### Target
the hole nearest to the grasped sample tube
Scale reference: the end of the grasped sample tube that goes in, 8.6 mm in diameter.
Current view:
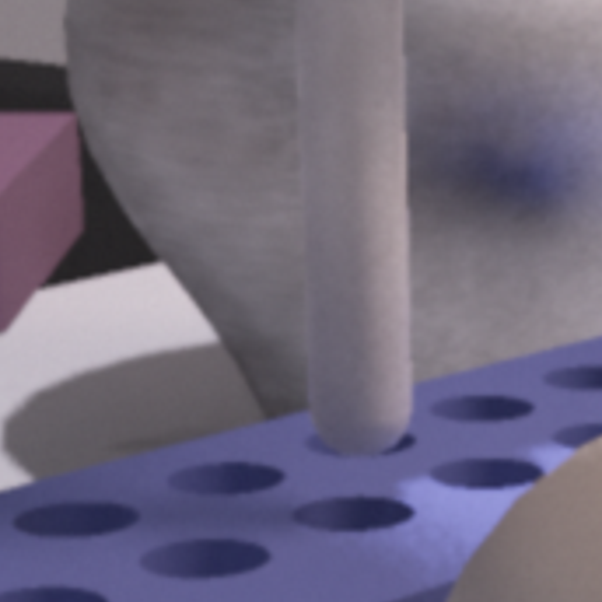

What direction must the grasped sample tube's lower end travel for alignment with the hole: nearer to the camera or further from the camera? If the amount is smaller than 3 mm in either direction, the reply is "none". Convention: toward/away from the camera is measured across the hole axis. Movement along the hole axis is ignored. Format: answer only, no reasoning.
none
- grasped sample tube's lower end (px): [361, 454]
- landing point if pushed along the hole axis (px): [363, 517]
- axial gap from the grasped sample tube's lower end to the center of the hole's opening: 5.6 mm
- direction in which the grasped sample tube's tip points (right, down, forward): [-0.01, 0.96, 0.28]
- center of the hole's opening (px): [353, 513]
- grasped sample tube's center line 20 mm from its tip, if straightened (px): [355, 222]
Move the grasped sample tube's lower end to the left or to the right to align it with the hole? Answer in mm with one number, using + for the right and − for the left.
-0.8
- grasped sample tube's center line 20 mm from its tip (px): [355, 222]
